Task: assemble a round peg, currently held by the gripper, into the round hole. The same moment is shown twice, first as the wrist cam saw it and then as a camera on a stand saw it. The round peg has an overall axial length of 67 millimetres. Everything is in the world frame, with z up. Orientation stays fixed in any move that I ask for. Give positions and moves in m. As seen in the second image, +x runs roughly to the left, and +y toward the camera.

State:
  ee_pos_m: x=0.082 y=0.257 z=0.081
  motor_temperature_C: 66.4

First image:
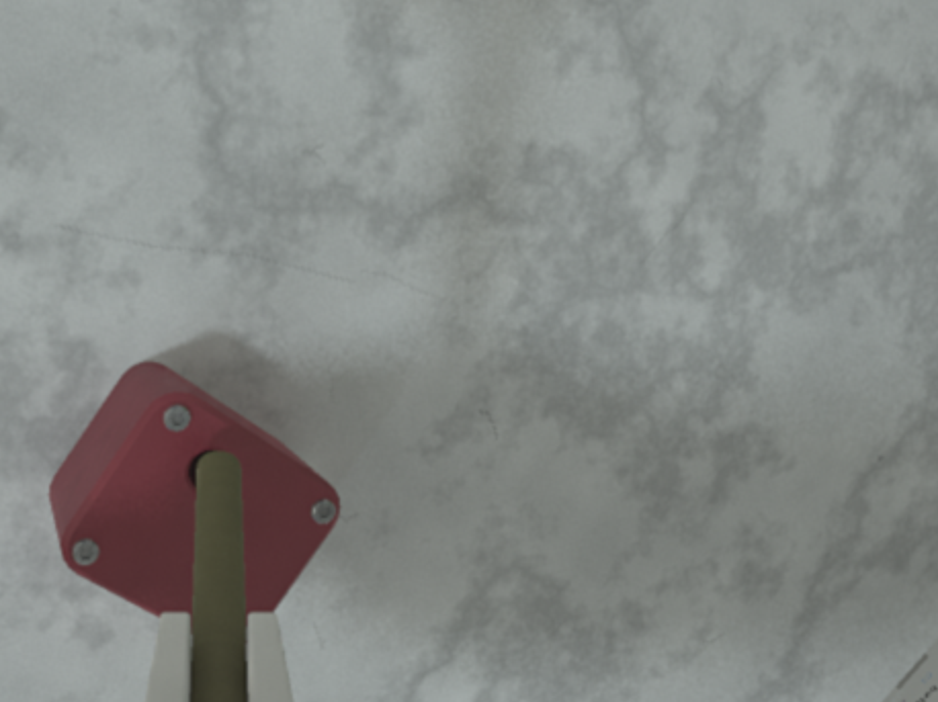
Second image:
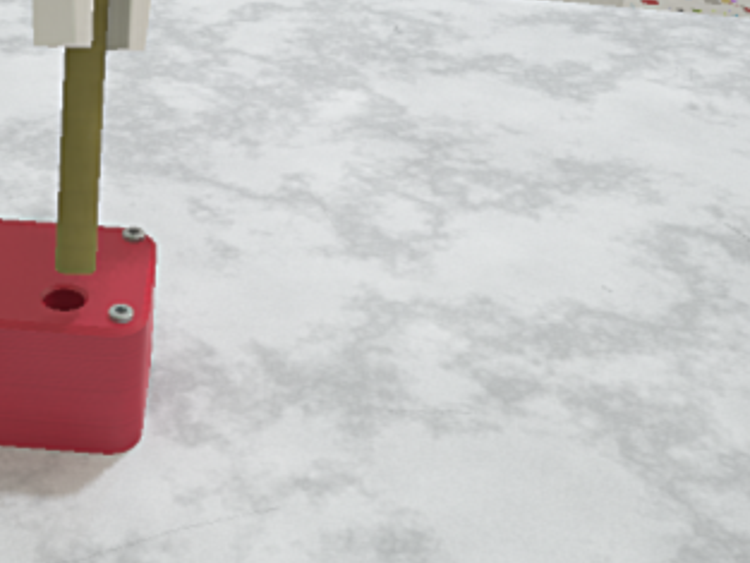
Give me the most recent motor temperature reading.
66.4 C
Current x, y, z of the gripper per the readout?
x=0.082 y=0.257 z=0.081
